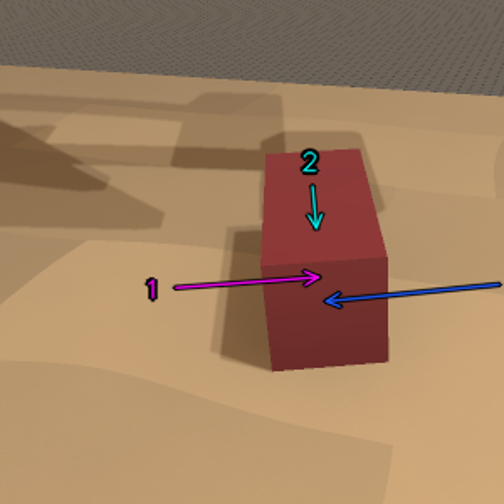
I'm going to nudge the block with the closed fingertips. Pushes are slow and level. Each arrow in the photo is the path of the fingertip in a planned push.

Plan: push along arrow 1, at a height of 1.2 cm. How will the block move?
It slides, and turns counterclockwise by about 20° (seen from above).
